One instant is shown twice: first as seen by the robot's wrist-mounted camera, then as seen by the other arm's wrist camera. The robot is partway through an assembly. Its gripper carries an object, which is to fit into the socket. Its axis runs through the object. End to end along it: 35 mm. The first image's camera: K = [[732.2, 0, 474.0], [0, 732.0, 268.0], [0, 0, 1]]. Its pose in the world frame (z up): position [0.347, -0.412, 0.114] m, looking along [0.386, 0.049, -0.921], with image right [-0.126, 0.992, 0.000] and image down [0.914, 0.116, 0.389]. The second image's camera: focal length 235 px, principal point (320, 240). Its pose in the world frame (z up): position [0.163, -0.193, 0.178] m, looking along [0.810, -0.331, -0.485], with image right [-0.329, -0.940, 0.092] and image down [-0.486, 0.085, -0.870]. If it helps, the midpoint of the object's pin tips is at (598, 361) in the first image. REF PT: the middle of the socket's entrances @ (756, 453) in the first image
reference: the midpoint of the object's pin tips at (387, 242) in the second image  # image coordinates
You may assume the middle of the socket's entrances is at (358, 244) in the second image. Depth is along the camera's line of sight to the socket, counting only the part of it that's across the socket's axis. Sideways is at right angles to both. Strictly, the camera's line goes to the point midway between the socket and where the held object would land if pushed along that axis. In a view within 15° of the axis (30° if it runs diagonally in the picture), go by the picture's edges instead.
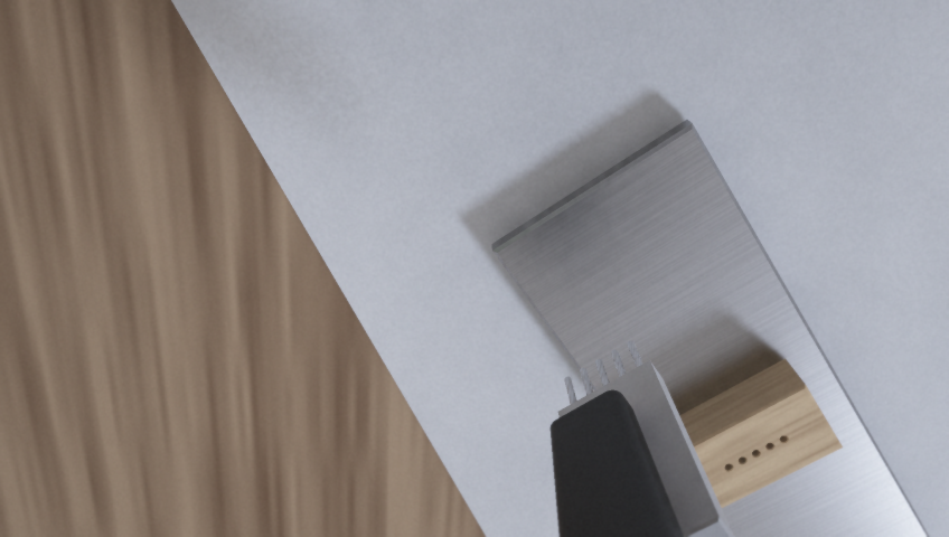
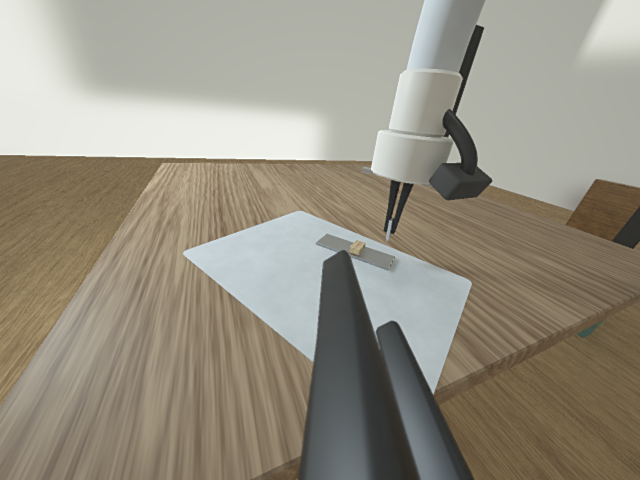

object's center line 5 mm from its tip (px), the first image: (605, 382)
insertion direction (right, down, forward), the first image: [0.00, -0.39, 0.92]
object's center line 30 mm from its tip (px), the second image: (391, 222)
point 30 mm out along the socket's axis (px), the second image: (361, 226)
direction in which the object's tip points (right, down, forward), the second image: [-0.04, 0.89, 0.46]
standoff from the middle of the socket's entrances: 1.20 cm
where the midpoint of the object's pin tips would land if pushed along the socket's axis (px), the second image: (385, 249)
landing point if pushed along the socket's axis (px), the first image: (586, 322)

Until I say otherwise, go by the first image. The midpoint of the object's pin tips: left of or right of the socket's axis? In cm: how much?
left, 1.56 cm

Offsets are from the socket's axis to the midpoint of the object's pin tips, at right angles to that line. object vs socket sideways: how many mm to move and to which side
15.6 mm, right

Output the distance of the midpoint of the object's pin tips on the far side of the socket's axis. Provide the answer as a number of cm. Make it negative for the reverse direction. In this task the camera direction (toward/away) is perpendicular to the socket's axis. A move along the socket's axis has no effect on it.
-3.54
